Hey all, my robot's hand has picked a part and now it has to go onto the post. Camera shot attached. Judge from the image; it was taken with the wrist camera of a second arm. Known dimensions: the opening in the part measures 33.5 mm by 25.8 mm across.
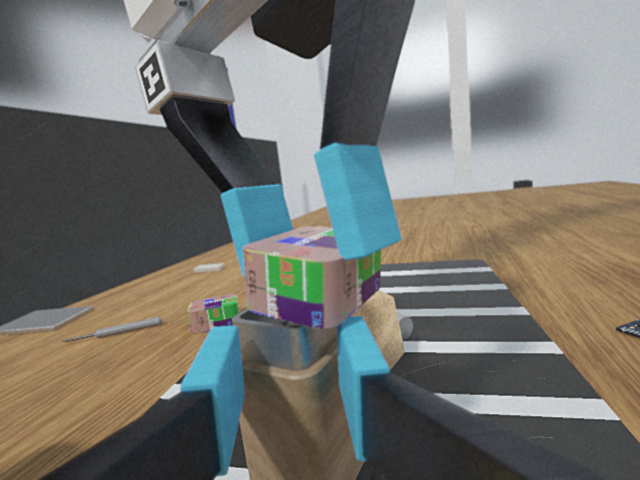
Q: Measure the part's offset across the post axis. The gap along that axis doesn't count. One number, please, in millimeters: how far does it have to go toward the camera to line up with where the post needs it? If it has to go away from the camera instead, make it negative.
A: -4.0 mm
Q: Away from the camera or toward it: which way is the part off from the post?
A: toward
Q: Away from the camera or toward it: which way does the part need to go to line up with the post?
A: away
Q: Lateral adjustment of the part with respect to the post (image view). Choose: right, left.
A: Left
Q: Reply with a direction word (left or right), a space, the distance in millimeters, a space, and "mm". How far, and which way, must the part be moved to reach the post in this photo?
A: left 7.6 mm
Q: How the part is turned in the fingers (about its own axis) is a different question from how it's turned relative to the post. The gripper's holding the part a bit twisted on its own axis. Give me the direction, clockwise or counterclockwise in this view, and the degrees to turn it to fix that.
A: Clockwise, 7°
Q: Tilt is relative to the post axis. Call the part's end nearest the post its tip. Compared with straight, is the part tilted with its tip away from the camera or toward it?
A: It's tilted with its tip away from the camera.
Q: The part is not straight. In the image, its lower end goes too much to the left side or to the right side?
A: left
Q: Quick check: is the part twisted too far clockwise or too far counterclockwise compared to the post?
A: clockwise
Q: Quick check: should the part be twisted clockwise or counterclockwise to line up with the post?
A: counterclockwise
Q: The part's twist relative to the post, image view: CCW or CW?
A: CW
